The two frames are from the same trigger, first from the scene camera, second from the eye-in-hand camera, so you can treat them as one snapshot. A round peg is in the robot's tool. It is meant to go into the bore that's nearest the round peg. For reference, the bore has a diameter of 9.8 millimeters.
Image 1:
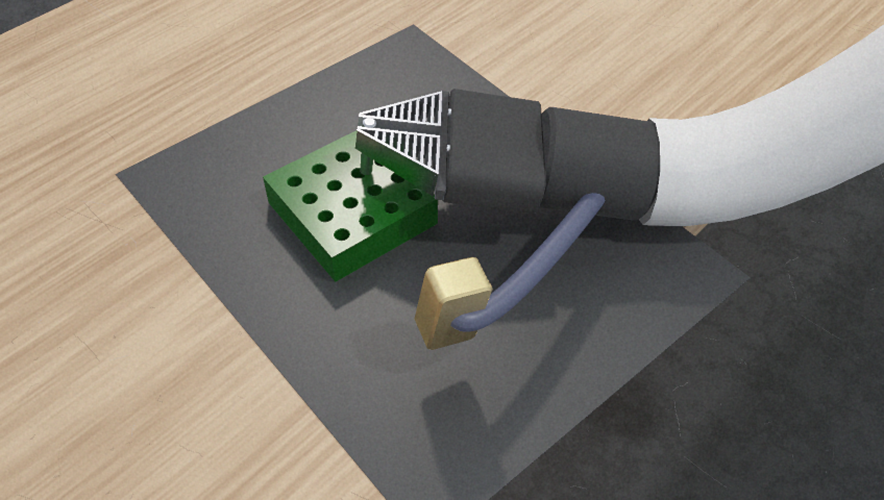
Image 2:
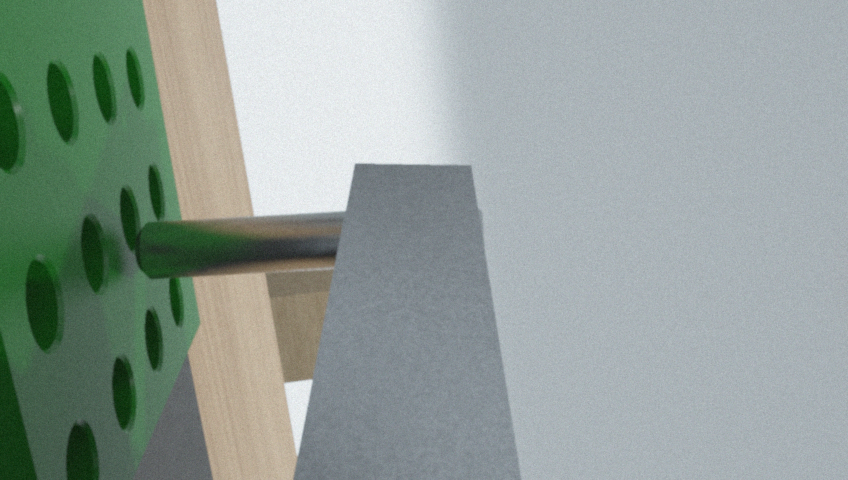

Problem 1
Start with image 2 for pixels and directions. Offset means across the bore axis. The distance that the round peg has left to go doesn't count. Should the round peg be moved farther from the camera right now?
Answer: Yes
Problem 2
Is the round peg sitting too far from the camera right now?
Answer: No
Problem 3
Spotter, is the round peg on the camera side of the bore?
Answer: Yes
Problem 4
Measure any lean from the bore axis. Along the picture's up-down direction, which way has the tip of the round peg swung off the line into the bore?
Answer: Upward
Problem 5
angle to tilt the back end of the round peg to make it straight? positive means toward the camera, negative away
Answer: -7°
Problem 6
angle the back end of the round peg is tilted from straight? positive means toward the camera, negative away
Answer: +7°
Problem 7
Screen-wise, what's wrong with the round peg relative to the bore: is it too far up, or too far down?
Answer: It's too far down on the screen.
